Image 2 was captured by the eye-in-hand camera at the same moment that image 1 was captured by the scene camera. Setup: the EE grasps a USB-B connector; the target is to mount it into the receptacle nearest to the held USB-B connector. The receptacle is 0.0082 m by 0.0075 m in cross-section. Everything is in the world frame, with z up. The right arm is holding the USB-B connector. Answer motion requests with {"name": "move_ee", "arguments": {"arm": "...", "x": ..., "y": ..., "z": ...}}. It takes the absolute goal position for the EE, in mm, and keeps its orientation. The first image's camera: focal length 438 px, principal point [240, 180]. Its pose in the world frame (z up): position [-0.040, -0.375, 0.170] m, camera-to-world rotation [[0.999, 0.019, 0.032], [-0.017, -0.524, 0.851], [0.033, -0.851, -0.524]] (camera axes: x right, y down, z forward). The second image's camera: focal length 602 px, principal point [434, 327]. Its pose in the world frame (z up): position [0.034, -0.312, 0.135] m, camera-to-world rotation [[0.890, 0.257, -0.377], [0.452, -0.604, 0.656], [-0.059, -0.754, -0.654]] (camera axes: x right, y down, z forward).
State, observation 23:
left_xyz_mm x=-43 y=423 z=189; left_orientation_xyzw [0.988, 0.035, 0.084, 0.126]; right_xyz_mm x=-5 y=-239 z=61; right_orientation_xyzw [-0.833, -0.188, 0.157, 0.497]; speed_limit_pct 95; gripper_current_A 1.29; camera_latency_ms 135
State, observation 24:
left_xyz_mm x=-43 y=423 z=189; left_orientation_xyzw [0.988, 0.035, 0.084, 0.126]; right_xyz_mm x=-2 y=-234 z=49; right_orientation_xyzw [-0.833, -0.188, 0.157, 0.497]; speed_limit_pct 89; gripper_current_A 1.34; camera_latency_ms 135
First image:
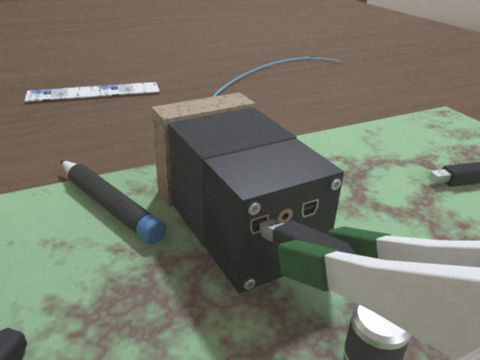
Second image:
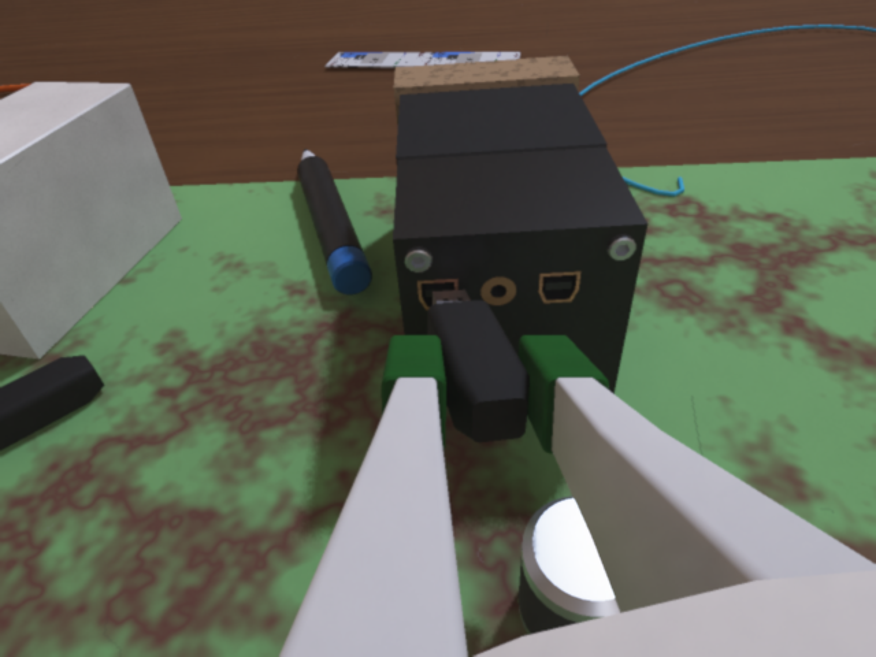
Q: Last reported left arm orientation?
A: [0.988, 0.035, 0.084, 0.126]
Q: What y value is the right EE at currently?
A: -234 mm
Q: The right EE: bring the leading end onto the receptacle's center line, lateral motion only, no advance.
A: {"name": "move_ee", "arguments": {"arm": "right", "x": -4, "y": -235, "z": 50}}
